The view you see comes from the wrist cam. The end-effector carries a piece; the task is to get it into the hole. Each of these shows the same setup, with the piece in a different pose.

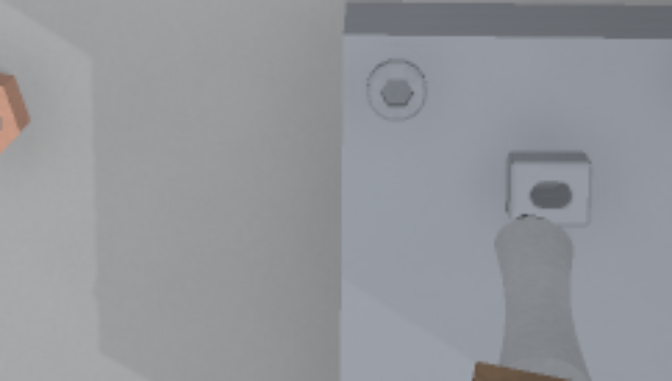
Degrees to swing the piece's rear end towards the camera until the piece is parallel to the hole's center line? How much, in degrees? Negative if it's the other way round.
-4

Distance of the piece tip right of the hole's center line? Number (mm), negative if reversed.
-2.7

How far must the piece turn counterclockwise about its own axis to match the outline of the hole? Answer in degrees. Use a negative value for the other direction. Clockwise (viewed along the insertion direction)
8
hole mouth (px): (551, 195)

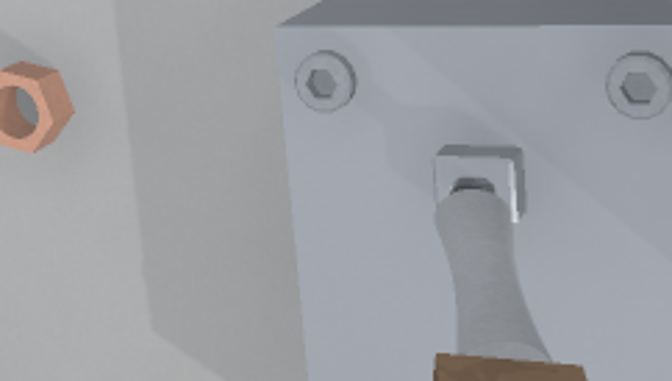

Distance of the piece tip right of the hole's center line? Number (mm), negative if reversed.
-0.1

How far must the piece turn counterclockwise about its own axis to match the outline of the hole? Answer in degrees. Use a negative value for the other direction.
10
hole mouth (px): (473, 191)

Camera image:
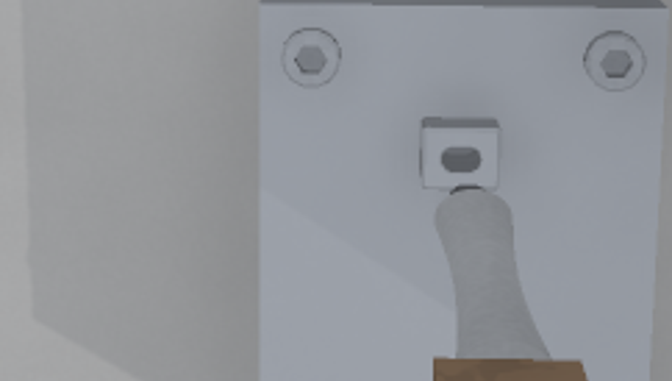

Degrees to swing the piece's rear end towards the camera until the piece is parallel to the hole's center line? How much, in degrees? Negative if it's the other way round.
0

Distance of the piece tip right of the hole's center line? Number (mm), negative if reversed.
0.0

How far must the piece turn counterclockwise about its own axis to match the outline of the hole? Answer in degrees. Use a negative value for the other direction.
0
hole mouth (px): (461, 160)

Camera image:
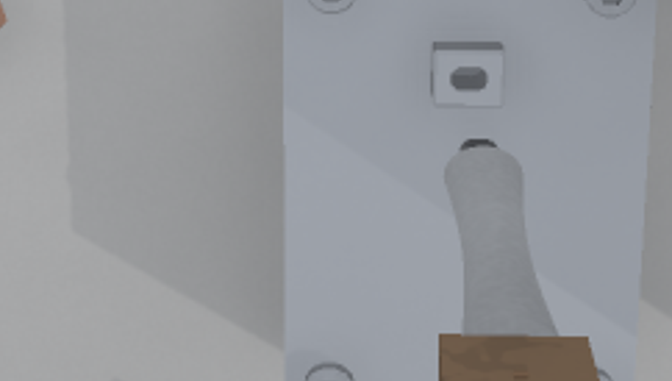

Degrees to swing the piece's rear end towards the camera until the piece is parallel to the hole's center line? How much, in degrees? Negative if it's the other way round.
2

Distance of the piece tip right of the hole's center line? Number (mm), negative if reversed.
-0.7

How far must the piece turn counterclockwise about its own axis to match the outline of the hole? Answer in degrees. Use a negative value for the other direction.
0
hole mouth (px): (469, 79)

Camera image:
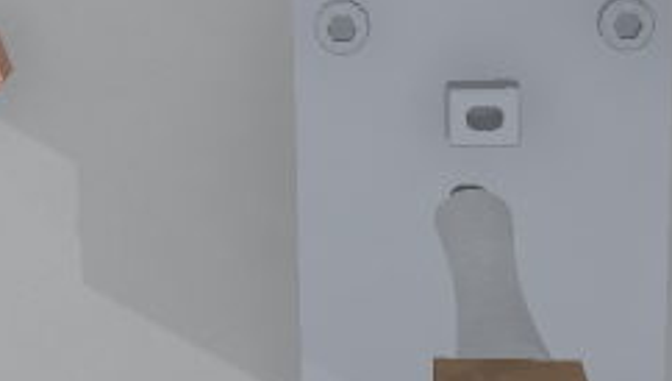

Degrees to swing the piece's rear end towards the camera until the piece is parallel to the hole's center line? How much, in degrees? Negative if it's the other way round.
0

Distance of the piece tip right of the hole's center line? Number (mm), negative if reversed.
-3.5

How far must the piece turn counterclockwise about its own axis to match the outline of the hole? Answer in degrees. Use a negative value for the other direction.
1
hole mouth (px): (484, 119)

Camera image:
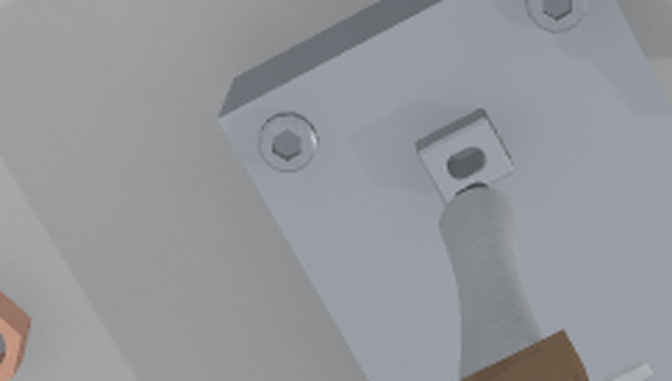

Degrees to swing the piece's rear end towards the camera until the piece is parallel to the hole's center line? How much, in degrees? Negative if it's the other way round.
0

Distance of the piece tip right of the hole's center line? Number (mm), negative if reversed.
-0.1

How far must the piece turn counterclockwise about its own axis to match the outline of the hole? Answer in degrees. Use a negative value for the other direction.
0
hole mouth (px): (465, 163)
